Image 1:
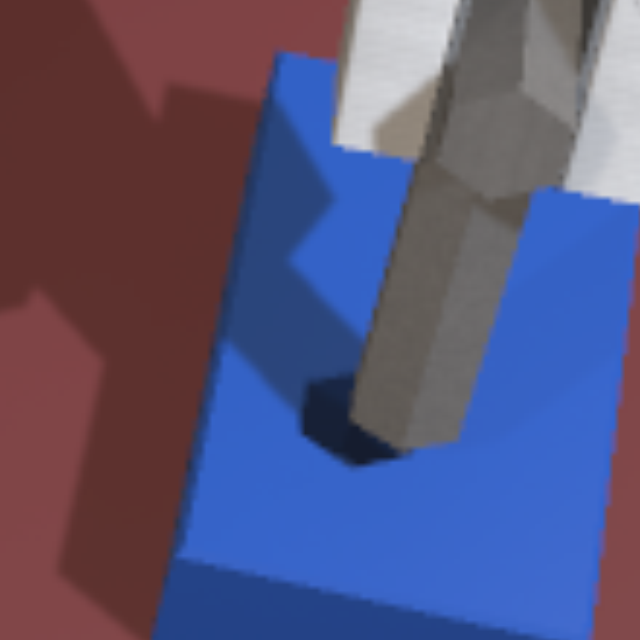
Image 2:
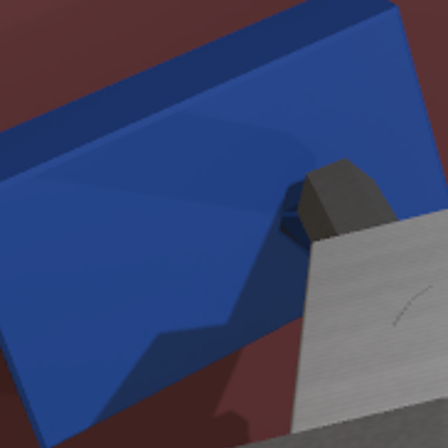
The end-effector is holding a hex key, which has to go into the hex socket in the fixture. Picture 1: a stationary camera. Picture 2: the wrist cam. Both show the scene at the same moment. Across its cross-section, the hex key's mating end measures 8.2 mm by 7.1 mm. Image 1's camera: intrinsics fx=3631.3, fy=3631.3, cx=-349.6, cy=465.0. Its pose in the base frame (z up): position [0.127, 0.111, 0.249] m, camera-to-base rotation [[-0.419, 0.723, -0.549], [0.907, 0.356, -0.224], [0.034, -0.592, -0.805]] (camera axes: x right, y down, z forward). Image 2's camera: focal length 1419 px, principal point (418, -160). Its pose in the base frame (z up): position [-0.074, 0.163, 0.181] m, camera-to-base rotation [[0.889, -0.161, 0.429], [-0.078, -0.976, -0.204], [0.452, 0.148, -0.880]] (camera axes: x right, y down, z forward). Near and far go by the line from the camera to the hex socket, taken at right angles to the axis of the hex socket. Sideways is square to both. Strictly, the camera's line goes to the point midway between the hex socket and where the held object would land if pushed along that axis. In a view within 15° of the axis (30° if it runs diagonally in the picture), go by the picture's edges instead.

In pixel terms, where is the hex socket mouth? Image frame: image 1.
(358, 416)

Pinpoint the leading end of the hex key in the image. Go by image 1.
(404, 415)

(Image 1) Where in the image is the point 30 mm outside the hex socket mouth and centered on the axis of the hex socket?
(454, 114)

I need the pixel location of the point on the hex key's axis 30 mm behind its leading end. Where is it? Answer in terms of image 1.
(510, 50)

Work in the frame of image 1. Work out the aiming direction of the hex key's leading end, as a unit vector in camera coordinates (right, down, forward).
[-0.07, 0.72, 0.69]

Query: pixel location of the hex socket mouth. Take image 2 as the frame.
(318, 212)

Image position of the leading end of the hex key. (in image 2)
(334, 193)

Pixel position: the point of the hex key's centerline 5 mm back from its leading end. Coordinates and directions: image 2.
(347, 217)

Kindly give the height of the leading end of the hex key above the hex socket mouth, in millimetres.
3 mm

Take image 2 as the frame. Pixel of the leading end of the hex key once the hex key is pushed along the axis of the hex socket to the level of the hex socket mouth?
(323, 183)

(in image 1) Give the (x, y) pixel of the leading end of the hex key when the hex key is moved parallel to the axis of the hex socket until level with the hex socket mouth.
(395, 440)

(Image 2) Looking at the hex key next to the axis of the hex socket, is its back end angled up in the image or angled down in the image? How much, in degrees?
down, 9.4 deg

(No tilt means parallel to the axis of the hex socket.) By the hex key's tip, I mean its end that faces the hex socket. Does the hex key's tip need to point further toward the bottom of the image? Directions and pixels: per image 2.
Yes

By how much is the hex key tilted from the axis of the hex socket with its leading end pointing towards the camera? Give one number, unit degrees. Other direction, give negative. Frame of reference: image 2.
-4.2

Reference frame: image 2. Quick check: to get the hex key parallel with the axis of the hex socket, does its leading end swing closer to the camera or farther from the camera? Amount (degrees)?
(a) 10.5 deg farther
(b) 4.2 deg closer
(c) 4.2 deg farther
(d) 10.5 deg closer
b

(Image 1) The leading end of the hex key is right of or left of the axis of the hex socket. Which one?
right

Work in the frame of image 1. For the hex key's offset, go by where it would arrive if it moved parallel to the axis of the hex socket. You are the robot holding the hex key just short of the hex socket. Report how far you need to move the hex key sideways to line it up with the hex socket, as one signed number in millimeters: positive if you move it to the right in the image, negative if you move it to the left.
-3 mm
